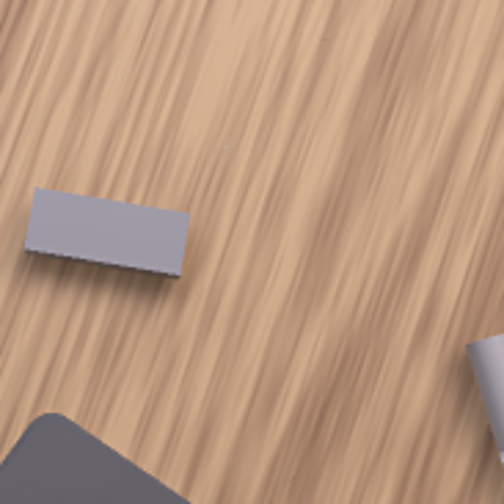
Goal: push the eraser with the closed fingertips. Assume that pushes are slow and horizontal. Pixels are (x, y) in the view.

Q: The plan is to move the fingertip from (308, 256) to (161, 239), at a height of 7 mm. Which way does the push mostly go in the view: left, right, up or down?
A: left

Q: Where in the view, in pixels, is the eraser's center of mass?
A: (107, 233)

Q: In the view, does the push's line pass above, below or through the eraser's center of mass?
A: Through it

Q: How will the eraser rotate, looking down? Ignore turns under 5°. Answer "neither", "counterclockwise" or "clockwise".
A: neither
